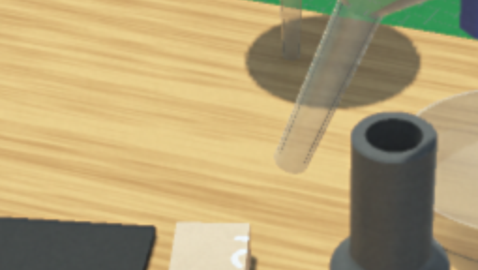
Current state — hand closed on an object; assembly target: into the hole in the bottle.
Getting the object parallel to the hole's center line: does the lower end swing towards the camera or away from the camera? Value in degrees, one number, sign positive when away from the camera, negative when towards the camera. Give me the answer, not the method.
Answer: -6

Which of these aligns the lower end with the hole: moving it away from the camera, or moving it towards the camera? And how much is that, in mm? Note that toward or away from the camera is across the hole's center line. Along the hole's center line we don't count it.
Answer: 12.0 mm away

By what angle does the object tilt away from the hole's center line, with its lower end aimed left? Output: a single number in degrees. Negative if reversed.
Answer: 19

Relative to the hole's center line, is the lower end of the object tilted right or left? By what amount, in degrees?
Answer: 19 degrees left

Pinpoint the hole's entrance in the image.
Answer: (394,135)

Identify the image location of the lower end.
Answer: (290,161)

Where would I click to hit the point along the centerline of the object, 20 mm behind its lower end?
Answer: (324,86)

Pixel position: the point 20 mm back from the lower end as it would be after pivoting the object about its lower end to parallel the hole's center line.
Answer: (288,74)
